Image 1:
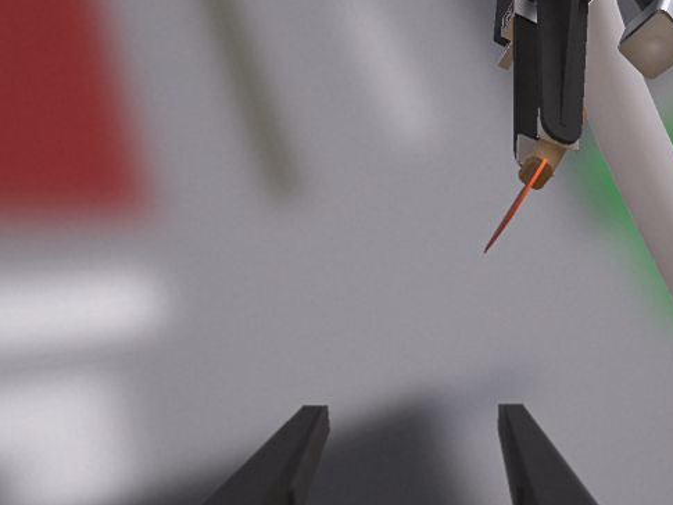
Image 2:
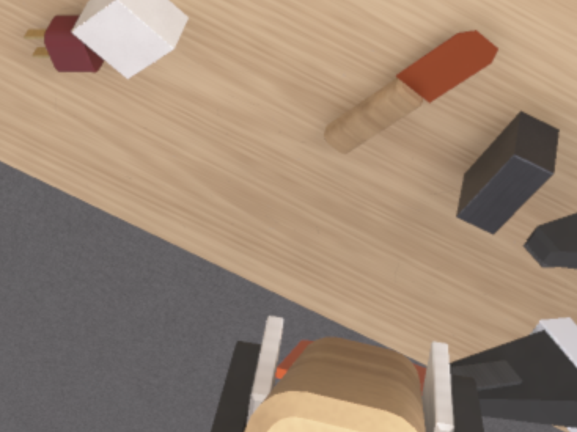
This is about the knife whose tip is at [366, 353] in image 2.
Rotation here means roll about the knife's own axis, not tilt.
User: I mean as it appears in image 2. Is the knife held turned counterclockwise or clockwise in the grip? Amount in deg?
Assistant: 4° clockwise

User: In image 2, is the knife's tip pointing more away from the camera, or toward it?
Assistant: Away
